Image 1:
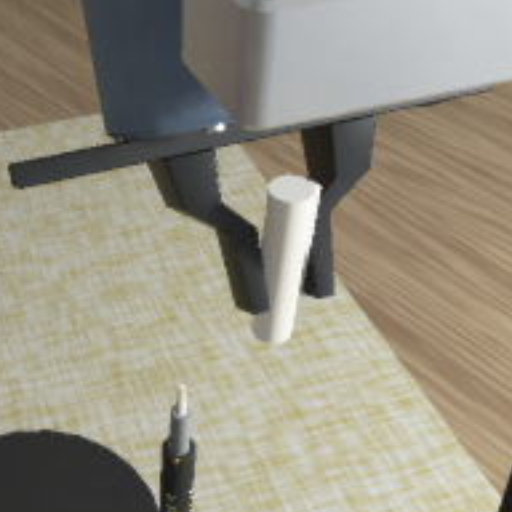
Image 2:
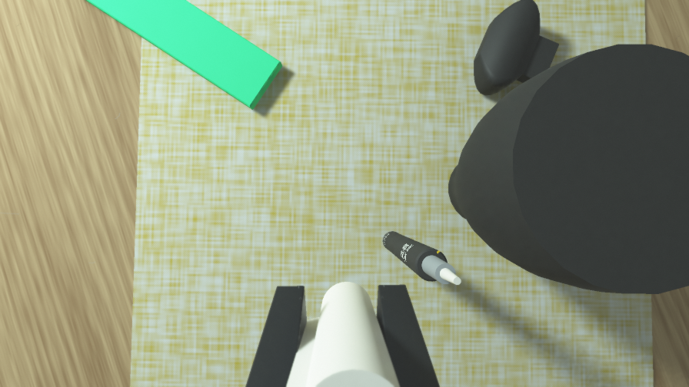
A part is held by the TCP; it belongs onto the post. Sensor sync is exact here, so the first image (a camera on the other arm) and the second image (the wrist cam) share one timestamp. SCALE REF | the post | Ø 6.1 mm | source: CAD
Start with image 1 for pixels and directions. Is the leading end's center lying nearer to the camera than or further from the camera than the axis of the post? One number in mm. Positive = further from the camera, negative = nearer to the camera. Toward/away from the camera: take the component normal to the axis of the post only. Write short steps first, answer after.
Image 1: leading end at (270, 329), post at (182, 386)
Image 2: leading end at (346, 306), post at (457, 281)
Let g be the gap along the axis, d the offset away from image 1's camera, and s the offset to the right in image 1
s ≈ 22.1 mm
In image 1 it looks 16.9 mm out along the axis: 0.65 g + 0.76 d - 0.05 s = 16.9
In image 2 it looks 17.3 mm across the axis (down is positive): 1.0 d + 0.08 s = 17.3
Solving: g = 9.5 mm, d = 15.5 mm
So: +15.5
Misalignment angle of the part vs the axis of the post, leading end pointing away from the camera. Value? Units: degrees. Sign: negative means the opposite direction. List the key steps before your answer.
If it were straight, the part would be seen about 45° from end-on
It's seen about 45° from end-on
Its rear end leans 45 - 45 = 0°
So: 0
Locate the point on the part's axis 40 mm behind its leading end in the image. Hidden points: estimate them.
(287, 214)
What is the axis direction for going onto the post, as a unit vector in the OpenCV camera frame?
[0.05, 0.75, 0.66]
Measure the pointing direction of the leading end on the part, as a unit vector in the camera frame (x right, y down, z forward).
[0.05, 0.75, 0.66]
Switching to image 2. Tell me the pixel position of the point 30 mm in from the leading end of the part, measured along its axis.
(350, 357)
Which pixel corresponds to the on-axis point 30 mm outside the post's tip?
(509, 313)
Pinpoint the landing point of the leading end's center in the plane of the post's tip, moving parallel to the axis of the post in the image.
(346, 296)
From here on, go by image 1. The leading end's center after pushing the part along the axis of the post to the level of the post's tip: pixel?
(267, 354)
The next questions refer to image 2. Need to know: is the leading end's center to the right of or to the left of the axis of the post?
left
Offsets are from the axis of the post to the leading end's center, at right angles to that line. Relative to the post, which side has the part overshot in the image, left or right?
Left
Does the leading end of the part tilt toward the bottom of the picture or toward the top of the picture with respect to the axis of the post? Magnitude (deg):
0 deg
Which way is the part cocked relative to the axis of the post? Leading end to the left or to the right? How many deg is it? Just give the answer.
0 deg
